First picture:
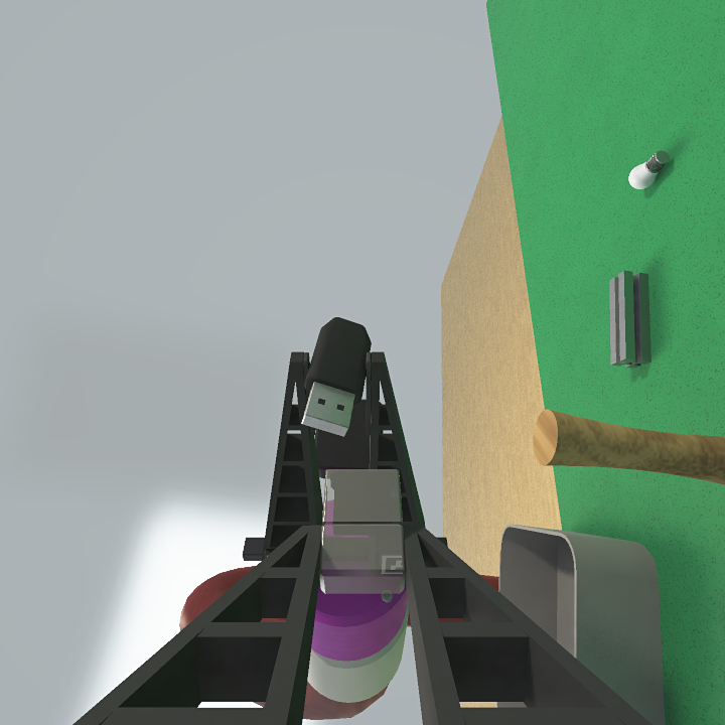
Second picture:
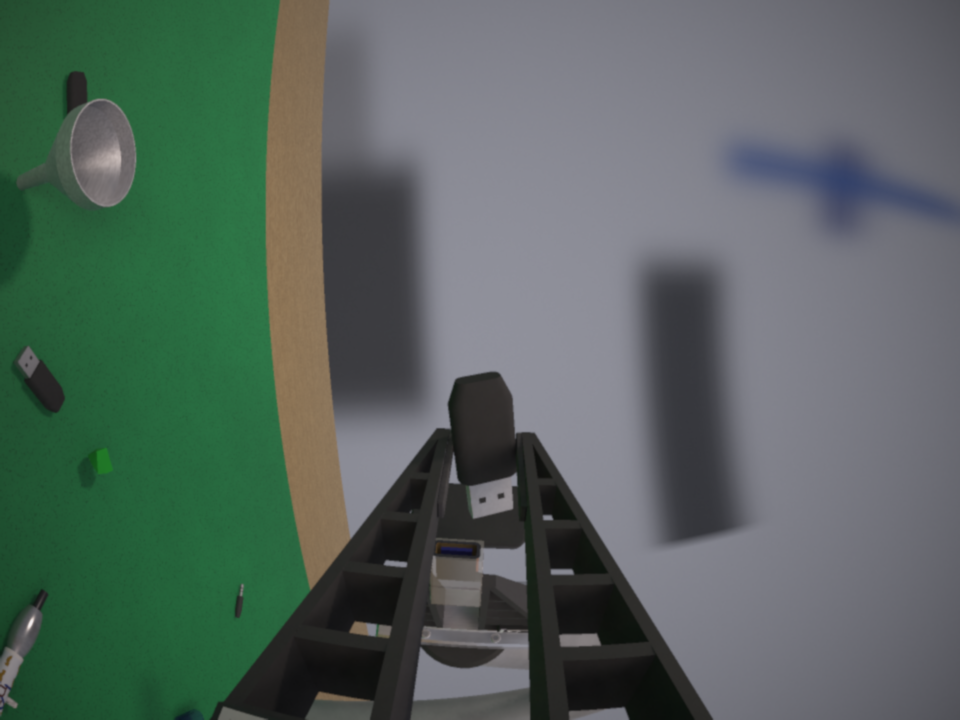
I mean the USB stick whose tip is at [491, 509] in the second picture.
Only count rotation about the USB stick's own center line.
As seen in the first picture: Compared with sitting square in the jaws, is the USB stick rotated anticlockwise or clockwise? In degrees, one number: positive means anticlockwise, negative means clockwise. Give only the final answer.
-18
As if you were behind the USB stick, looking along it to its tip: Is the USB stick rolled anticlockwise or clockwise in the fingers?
anticlockwise
